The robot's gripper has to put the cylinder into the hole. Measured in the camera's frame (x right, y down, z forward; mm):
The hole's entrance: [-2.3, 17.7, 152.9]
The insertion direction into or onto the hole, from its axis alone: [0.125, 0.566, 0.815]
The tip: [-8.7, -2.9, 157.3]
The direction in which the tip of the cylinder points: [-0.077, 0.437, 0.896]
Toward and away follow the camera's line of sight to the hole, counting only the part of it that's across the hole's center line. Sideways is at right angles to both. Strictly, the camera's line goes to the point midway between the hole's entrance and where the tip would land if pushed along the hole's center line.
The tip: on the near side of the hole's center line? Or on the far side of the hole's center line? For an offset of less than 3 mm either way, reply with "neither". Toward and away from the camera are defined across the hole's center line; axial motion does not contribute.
far side
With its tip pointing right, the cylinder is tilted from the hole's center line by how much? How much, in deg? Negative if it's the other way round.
-9
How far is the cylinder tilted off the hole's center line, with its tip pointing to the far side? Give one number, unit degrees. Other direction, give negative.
12
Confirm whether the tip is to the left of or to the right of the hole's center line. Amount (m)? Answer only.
0.000 m
